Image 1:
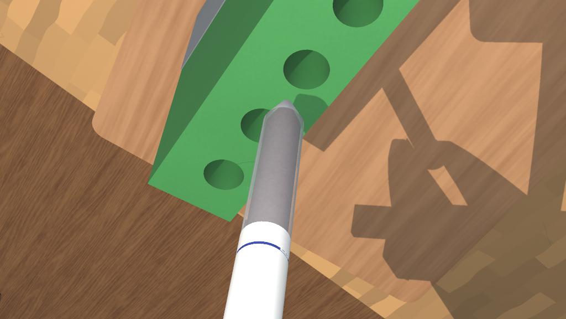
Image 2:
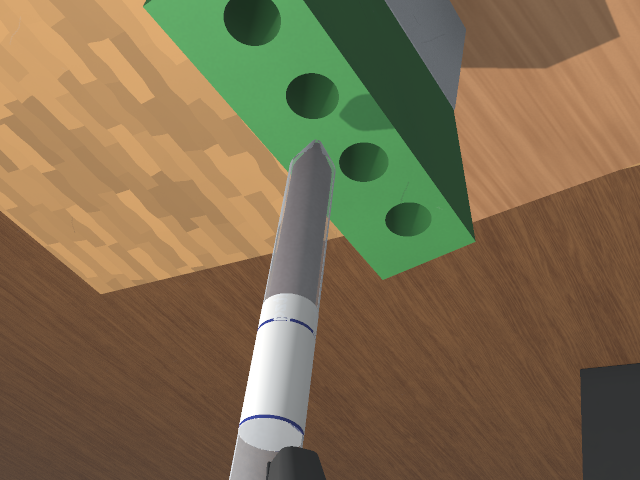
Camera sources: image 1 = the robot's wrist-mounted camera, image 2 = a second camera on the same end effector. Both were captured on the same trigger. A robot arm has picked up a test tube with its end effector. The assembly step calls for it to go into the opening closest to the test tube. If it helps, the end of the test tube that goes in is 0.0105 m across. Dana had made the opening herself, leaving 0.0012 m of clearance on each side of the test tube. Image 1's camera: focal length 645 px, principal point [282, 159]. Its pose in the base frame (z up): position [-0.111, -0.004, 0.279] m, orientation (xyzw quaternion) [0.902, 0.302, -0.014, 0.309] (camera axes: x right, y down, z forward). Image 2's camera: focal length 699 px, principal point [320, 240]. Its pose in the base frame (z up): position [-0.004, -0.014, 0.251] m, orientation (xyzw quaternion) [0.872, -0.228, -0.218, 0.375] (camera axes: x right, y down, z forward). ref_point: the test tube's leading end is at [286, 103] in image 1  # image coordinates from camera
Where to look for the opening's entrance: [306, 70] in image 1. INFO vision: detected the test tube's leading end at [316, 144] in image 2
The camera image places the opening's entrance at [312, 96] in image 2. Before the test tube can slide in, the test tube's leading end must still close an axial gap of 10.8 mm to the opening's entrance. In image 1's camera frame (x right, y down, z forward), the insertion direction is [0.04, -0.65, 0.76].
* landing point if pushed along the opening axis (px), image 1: [288, 81]
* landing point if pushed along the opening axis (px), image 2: [318, 118]
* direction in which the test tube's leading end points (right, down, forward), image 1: [0.09, -0.62, 0.78]
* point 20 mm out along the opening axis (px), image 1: [305, 113]
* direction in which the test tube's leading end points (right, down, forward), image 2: [0.09, -0.71, 0.70]
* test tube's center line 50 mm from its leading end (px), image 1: [265, 237]
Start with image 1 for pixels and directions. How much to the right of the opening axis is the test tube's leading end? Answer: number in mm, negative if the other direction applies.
-4.9
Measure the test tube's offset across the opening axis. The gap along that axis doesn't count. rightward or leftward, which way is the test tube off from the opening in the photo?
leftward
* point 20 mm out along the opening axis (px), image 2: [307, 145]
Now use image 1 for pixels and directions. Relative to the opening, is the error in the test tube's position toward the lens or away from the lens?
Away from the lens
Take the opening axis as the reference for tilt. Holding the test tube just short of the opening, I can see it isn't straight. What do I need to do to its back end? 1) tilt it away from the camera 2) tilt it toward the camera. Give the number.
1
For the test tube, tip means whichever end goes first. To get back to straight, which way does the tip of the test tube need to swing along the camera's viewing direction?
Toward the camera
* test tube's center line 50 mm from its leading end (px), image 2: [290, 308]
